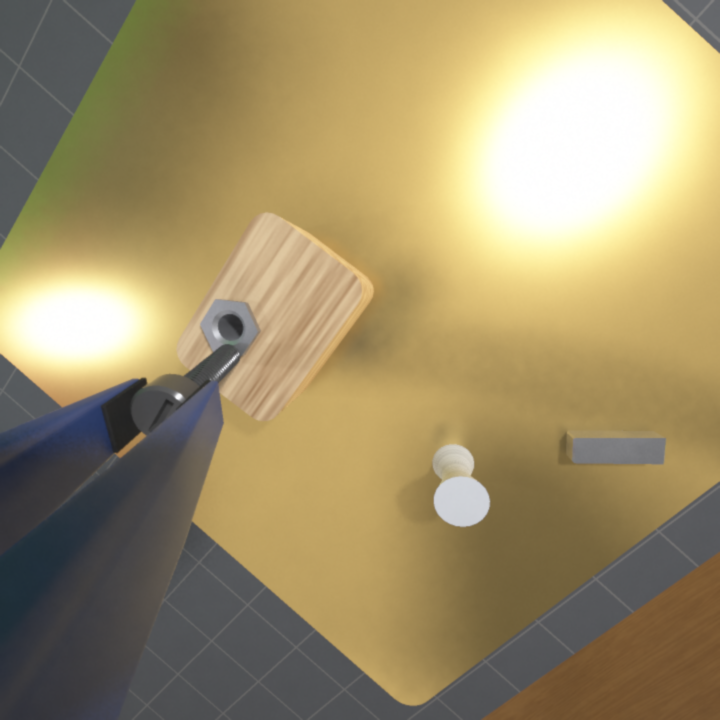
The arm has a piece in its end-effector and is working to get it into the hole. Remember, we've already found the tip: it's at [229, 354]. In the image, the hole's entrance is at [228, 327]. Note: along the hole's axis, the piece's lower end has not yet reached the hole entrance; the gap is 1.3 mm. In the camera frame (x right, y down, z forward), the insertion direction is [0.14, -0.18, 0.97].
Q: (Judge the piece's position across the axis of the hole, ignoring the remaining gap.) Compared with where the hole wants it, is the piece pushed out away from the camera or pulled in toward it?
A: Pushed out
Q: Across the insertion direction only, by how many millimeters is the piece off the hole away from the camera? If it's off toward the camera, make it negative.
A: +3.4 mm
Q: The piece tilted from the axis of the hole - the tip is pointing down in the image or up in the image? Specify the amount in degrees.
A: 12° up
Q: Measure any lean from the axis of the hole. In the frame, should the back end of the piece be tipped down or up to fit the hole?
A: up
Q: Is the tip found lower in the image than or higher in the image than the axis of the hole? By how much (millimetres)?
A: 12.8 mm lower
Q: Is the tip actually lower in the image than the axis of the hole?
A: yes
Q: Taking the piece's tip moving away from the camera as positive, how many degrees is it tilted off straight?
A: 2°
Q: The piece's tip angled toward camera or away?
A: away
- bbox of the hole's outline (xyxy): [215, 314, 241, 341]
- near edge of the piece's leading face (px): [239, 352]
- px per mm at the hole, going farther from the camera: 1.9
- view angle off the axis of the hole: 28°
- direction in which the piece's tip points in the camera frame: [0.06, -0.36, 0.93]
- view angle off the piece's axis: 30°
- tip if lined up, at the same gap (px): [227, 328]
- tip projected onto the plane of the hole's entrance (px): [230, 354]
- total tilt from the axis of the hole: 12°
